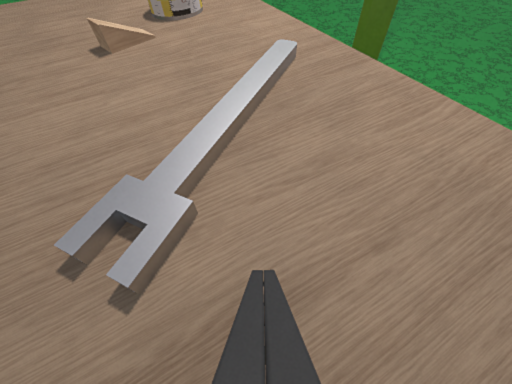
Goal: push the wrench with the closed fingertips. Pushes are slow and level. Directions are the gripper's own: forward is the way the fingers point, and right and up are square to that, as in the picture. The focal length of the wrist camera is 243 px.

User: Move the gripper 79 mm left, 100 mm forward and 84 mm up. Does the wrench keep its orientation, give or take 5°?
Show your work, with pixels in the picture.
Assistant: The push goes from (263, 279) to (166, 125).
In the picture, it goes mostly up.
The center of mass is at (220, 126).
The push's line passes left of the center of mass.
Pushing up, left of the center of mass, turns it clockwise.
Answer: No
